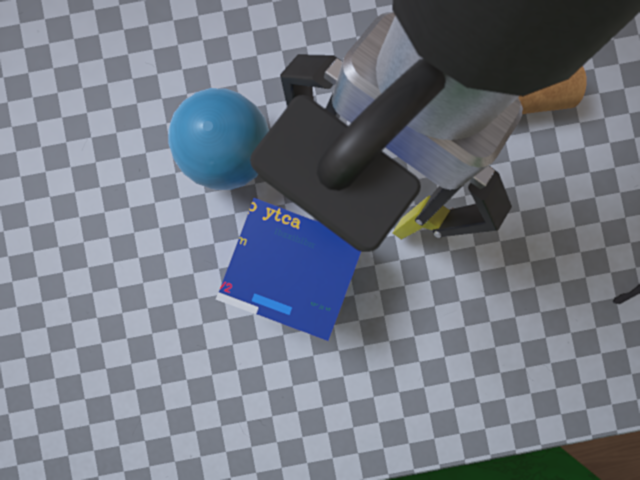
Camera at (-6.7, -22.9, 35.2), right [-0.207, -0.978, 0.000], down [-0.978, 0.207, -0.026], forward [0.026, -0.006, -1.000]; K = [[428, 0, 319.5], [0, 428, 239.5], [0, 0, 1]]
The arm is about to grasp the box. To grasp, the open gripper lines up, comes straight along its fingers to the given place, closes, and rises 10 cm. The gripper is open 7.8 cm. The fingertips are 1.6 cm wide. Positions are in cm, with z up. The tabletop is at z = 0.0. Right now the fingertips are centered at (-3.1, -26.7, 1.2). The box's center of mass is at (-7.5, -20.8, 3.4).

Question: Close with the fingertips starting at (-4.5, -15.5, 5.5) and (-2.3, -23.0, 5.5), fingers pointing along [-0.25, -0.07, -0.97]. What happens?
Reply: It slips out as the fingers close.
